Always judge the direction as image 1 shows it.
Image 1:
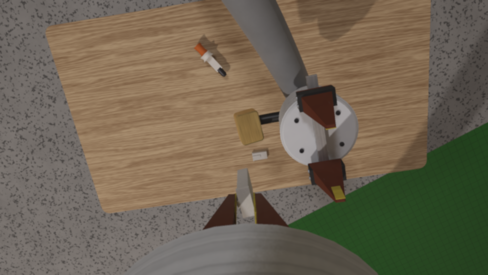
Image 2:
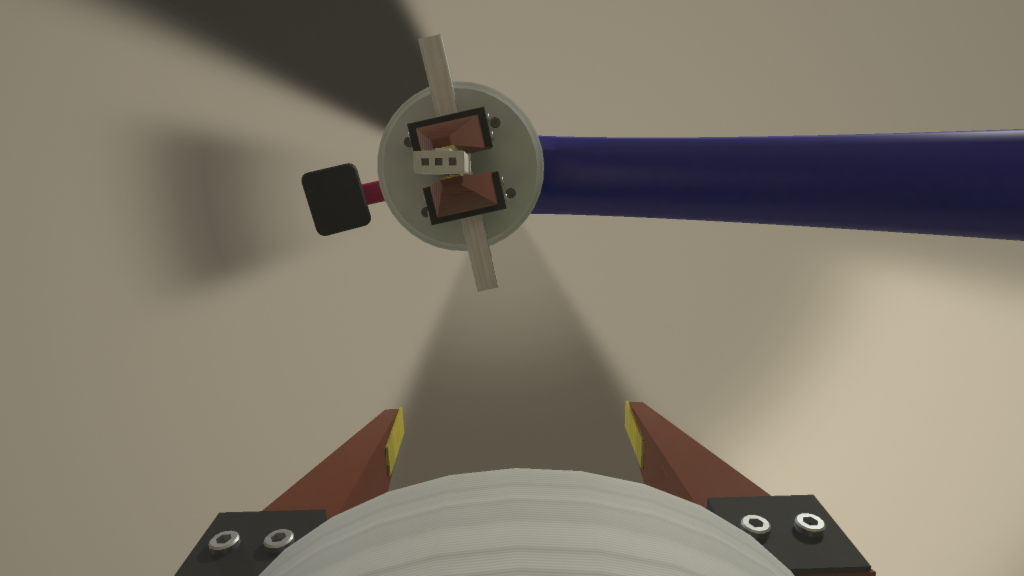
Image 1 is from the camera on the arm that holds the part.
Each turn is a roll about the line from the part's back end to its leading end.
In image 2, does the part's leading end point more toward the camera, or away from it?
toward
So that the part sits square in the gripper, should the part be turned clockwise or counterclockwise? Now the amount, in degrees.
clockwise, 12°
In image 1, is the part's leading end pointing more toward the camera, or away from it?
away
